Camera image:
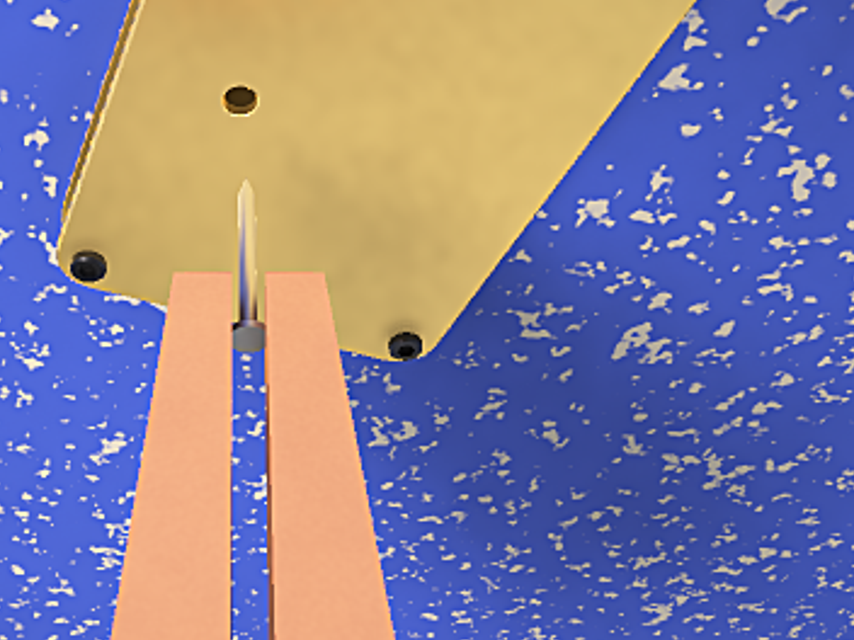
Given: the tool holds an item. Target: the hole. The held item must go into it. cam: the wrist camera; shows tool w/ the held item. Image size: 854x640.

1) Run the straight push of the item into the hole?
Yes. It's lined up and straight, so push it straight in.
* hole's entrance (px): (240, 101)
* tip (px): (246, 179)
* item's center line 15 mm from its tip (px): (247, 264)
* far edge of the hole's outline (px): (240, 115)
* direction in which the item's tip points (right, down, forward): [0.00, -0.77, 0.64]
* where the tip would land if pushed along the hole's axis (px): (245, 104)
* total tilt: 2°
